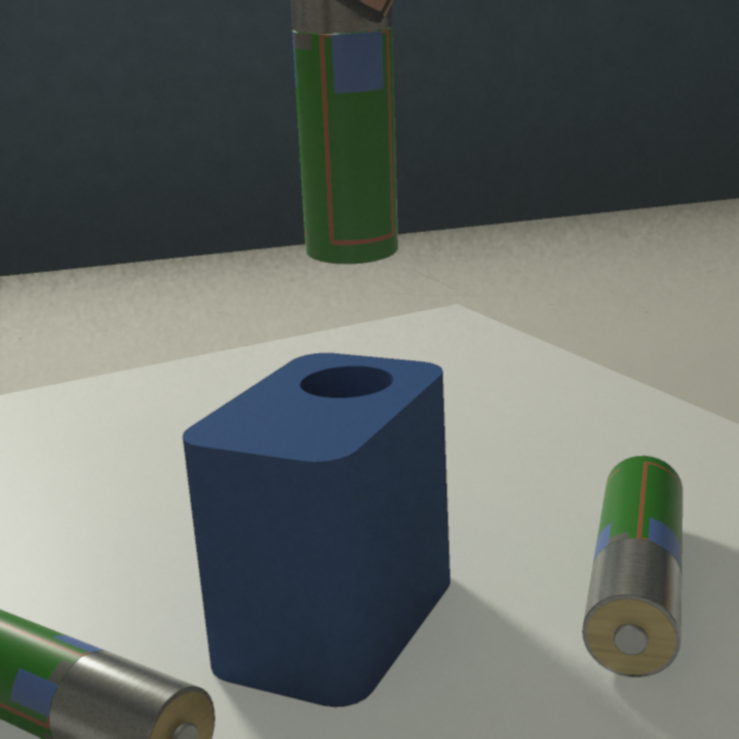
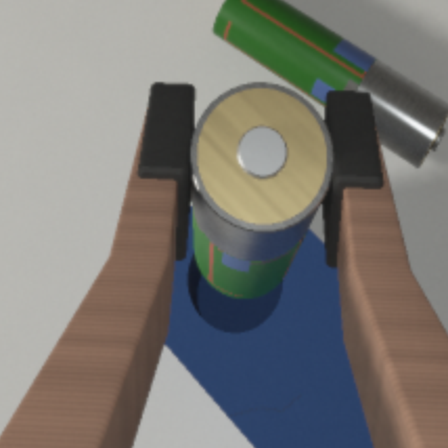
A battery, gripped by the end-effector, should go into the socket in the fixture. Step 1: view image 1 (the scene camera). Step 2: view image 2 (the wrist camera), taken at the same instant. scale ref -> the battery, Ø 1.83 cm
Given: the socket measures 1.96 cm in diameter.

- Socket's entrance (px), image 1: [346, 381]
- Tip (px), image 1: [352, 251]
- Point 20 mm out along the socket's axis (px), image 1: [340, 288]
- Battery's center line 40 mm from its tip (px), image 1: [343, 42]
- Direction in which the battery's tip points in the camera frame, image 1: [0.04, 0.92, 0.40]
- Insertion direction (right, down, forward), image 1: [0.06, 0.94, 0.33]
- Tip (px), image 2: [244, 242]
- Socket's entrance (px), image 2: [235, 278]
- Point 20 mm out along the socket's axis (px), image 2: [230, 262]
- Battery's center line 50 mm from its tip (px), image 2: [256, 180]
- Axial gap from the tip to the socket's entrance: 28.0 mm
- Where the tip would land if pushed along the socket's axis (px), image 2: [249, 266]
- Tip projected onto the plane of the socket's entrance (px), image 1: [360, 384]

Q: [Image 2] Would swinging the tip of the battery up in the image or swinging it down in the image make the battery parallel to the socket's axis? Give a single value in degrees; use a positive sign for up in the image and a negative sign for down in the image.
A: 0

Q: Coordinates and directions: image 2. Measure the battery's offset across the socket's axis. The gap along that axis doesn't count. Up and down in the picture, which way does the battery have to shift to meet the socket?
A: Down

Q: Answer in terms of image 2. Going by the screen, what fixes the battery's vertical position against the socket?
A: Bring it lower

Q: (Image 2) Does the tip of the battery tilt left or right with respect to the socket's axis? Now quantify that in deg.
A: Left, 4°

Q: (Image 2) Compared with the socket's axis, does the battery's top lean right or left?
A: Right

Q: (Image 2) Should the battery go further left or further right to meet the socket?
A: left

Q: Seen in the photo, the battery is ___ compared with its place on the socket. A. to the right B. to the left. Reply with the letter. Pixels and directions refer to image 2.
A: A
